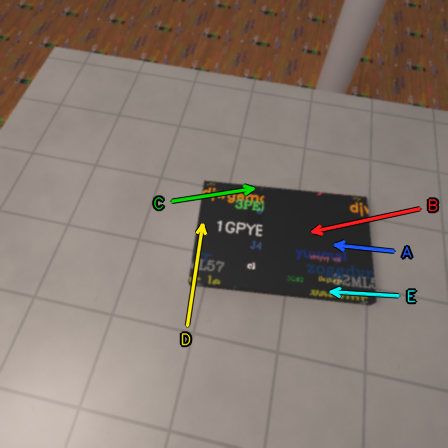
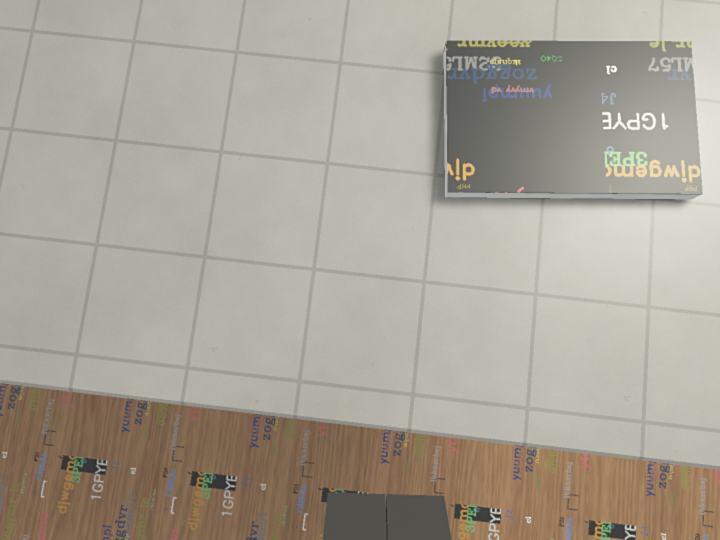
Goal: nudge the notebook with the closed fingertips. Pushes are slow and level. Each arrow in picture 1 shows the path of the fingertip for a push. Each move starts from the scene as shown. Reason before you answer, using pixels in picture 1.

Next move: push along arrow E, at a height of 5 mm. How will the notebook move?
Center of mass: [282, 239]
Path: [397, 295] to [331, 291]
Looking along the push, its line passes 38 mm left of the center of mass.
Pushing on the left turns it clockwise.
Answer: It slides, and turns clockwise by about 15° (seen from above).

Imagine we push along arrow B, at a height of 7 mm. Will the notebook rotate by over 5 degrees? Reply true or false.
Center of mass: [282, 239]
Path: [419, 208] to [313, 231]
The line of the push goes through the center of mass.
That leaves almost no lever to turn it.
Answer: false

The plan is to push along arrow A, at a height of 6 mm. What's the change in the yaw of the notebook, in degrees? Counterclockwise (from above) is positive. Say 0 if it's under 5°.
Center of mass: [282, 239]
Path: [393, 251] to [335, 245]
The line of the push goes through the center of mass.
That leaves almost no lever to turn it.
Answer: 0
